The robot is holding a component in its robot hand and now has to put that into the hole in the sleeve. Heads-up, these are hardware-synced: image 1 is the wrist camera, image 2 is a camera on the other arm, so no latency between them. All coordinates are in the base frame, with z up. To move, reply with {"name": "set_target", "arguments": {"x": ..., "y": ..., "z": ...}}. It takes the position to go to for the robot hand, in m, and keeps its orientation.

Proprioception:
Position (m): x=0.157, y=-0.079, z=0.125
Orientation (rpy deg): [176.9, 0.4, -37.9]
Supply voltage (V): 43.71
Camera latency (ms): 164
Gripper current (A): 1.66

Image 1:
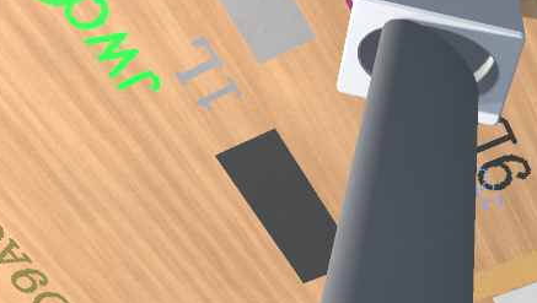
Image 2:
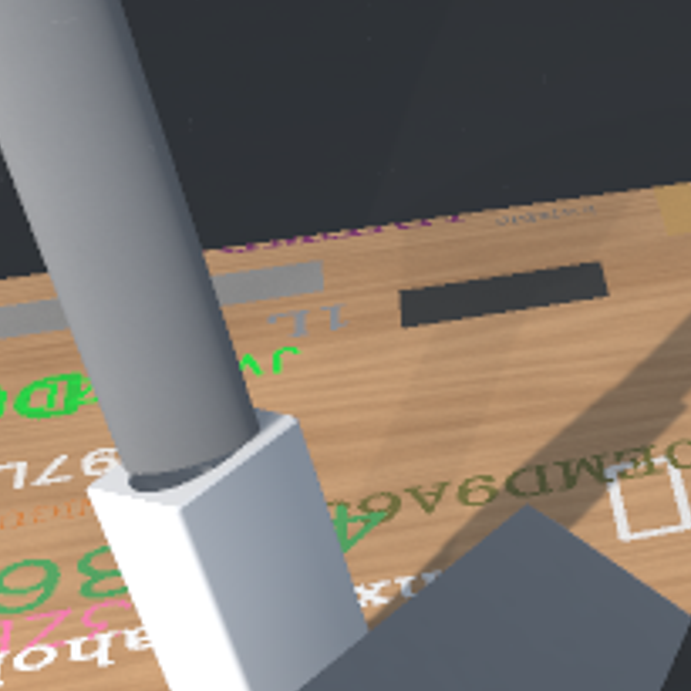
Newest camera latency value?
164 ms

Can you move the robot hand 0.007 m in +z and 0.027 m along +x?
{"name": "set_target", "arguments": {"x": 0.184, "y": -0.079, "z": 0.132}}

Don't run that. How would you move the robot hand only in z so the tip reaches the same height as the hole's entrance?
{"name": "set_target", "arguments": {"x": 0.157, "y": -0.079, "z": 0.125}}
